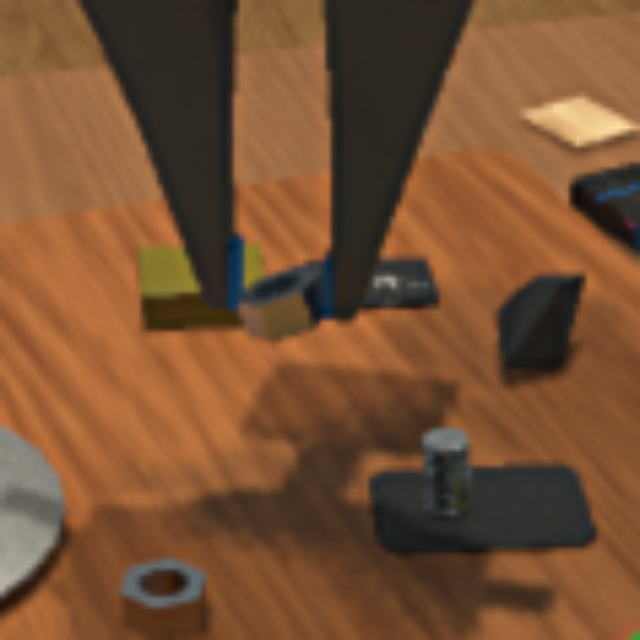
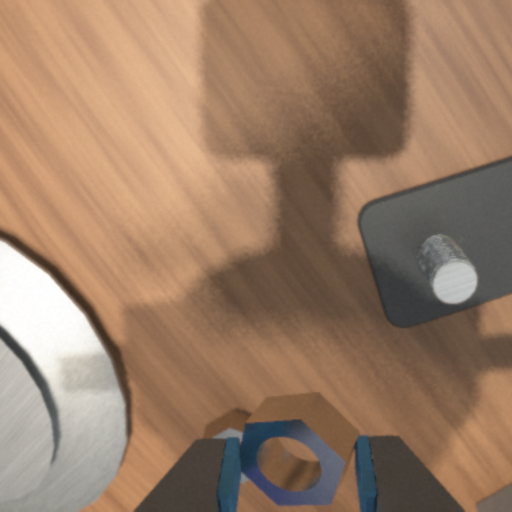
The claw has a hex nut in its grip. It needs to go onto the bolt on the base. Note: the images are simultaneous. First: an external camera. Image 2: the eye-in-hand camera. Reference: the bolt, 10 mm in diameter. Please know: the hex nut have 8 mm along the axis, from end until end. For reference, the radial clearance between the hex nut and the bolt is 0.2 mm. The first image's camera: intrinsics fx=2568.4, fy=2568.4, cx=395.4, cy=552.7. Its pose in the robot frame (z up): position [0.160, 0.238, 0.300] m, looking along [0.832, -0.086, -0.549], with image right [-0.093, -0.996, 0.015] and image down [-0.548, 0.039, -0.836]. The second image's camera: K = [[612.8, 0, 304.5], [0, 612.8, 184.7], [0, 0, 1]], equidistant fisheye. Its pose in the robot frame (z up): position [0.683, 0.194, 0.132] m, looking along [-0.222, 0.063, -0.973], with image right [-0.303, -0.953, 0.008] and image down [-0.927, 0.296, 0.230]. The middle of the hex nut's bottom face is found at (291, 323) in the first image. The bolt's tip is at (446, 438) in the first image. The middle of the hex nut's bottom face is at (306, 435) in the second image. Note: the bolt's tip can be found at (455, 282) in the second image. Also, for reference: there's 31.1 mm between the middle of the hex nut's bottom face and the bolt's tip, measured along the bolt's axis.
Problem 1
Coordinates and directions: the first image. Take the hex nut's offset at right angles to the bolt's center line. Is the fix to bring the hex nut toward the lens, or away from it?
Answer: Away from the lens, 7 mm.
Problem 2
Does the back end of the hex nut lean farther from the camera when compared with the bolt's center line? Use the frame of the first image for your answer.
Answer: Yes
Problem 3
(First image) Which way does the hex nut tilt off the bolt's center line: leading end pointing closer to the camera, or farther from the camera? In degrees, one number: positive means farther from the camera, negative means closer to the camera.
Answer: -6
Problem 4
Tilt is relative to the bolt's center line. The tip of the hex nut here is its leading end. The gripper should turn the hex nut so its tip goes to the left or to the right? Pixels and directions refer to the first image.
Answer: So the tip goes to the left.
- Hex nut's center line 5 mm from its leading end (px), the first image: (283, 301)
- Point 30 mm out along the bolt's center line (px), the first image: (450, 314)
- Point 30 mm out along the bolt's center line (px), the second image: (498, 353)
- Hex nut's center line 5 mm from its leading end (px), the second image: (296, 452)
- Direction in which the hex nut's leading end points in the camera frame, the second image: [0.33, -0.19, 0.93]
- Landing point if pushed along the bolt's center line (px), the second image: (305, 346)
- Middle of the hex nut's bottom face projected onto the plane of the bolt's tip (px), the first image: (292, 453)
